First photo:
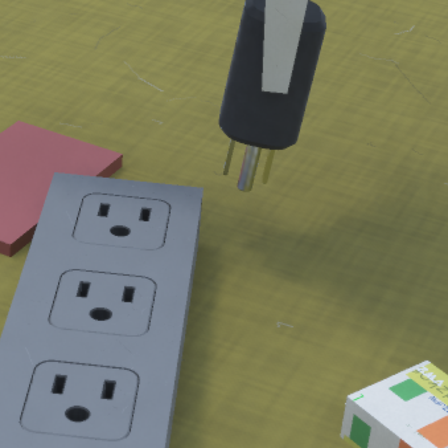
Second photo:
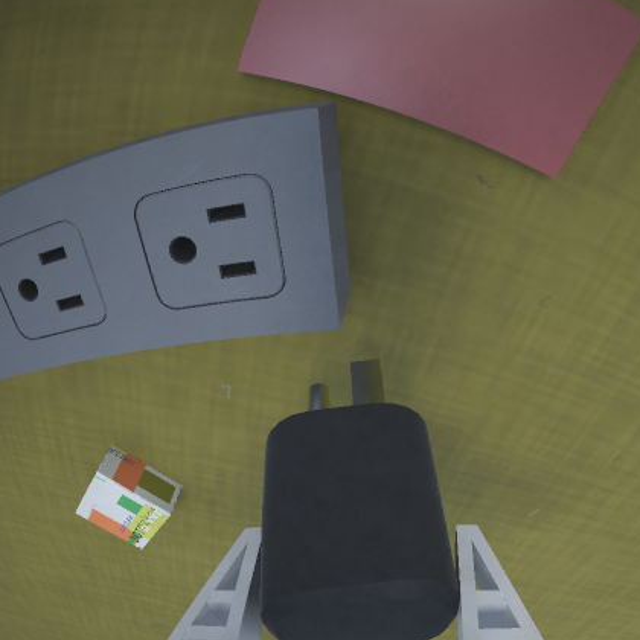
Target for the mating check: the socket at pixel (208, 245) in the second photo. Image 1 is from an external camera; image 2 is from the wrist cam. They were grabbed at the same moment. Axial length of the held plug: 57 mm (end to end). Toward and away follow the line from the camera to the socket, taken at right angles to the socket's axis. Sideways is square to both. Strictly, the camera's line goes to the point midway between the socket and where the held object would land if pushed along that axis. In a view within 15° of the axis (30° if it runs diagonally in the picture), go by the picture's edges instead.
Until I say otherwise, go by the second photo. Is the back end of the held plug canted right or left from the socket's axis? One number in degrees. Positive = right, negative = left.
+10
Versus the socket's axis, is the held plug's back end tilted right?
Yes
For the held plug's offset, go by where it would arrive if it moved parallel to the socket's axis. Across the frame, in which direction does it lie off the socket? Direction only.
right
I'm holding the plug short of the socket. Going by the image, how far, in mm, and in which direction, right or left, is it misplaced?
40.0 mm, right
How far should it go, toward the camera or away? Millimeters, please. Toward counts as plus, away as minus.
+16.6 mm
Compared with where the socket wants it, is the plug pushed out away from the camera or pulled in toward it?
Pushed out
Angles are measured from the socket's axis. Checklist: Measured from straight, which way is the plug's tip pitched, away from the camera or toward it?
The tip is pitched 2° toward the camera.
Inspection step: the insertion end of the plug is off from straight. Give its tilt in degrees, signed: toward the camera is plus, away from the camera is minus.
2°
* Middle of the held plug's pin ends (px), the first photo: [244, 182]
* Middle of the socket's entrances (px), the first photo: [122, 220]
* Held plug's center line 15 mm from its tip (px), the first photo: [255, 137]
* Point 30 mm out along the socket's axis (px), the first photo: [127, 132]
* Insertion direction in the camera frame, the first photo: [-0.07, 0.81, 0.58]
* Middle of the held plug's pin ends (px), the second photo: [344, 386]
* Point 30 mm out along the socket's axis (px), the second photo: [146, 314]
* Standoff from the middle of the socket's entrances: 3.5 mm
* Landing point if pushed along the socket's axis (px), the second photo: [346, 377]
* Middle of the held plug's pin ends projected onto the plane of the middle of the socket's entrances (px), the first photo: [243, 191]
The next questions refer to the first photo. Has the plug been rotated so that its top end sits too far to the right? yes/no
yes
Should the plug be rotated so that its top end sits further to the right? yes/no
no
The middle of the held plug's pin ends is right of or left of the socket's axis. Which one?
Right
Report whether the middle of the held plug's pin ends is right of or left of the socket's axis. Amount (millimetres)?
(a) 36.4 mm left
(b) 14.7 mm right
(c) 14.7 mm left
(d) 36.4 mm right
d
